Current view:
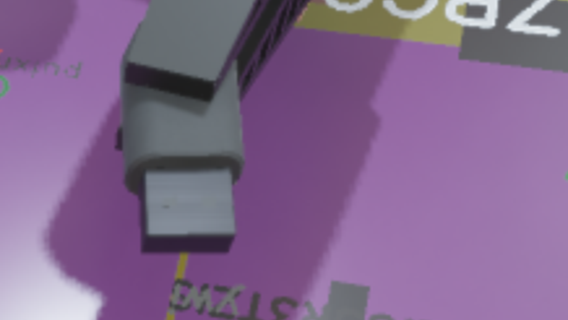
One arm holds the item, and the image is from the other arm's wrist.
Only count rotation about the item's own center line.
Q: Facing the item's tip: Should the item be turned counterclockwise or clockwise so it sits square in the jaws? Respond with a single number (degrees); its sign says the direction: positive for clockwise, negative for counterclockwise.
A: -4
